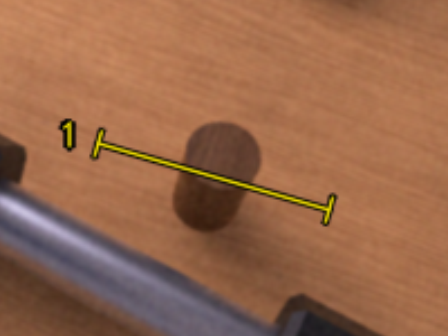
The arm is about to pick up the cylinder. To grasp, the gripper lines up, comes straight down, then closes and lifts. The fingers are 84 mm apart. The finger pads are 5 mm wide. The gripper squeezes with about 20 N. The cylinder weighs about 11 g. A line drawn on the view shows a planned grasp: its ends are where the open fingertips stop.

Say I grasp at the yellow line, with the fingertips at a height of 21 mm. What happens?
It's held firmly, and lifts cleanly.
